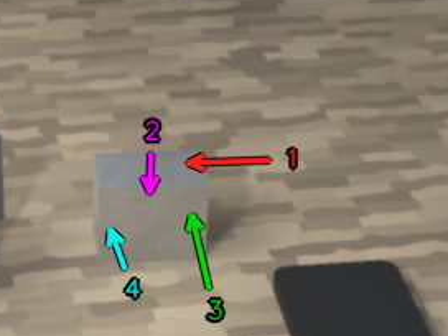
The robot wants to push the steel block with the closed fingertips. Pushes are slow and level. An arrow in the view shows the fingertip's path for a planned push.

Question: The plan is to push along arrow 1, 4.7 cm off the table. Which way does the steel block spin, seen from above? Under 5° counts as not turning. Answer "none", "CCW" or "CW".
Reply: CCW

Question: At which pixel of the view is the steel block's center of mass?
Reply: [149, 206]

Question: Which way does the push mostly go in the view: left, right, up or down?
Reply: left

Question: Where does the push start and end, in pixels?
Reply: From [268, 160] to [189, 163]
